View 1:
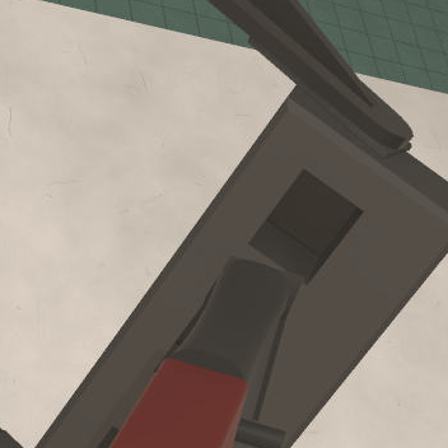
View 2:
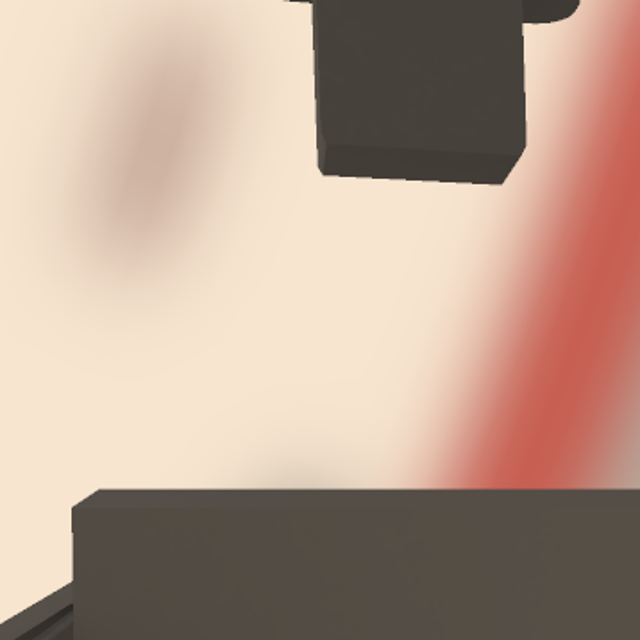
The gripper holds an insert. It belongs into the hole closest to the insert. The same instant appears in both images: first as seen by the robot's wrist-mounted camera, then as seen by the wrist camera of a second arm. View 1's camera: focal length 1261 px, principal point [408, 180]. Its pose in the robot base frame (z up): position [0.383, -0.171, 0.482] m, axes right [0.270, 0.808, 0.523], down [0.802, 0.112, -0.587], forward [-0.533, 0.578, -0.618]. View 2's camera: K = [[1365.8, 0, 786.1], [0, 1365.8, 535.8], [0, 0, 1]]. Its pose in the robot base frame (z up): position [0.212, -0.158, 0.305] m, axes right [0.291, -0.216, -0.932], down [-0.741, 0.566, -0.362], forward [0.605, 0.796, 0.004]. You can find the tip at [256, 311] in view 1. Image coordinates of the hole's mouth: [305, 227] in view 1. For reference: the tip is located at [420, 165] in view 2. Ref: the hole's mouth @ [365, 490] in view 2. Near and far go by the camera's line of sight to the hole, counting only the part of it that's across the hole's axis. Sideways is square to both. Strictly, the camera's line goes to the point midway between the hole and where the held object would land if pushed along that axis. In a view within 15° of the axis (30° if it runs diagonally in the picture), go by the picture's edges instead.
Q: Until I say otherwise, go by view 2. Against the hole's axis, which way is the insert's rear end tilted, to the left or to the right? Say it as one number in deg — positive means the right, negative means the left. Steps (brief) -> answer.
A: Tip at [420, 165]
10 mm back along its center line: [415, 42]
If it were straight, that would be at [419, 42]
The difference has a component of 3.4 px to the left
At about 12.78 px/mm, that's 3.4 / 12.78 = 0.3 mm
Its rear end leans asin(0.3 / 10) = 2° that way, so its tip points to the right
=> -2
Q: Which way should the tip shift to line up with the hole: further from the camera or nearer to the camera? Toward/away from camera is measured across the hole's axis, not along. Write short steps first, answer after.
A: View 2: tip at [420, 165], hole at [365, 490]
View 1: tip at [256, 311], hole at [305, 227]
Let g be the gap along the axis, d the offset away from view 2's camera, and s the offset to the right in view 2
s ≈ 4.5 mm
In view 2 it looks 26.5 mm out along the axis: 1.0 g - 0.01 d = 26.5
In view 1 it looks -1.1 mm across the axis (right is positive): 0.99 d + 0.1 s = -1.1
Solving: g = 26.5 mm, d = -1.6 mm
=> further
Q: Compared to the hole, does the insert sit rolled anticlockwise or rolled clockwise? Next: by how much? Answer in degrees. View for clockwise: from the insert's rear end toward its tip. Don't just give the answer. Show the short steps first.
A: Across its tip, its midline runs from [324, 160] to [511, 171]
Matched to the hole, that would run from [329, 168] to [510, 163]
So it's rolled about 20° anticlockwise
=> 20° anticlockwise
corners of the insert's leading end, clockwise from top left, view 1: [233, 256], [302, 276], [278, 365], [210, 345]
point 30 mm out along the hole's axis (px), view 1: [270, 298]
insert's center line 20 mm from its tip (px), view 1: [227, 369]
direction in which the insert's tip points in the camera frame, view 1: [0.07, -0.28, 0.96]
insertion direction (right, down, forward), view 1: [0.09, -0.30, 0.95]
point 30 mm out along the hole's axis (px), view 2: [362, 123]
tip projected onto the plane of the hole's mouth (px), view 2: [422, 490]
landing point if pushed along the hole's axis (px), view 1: [288, 247]
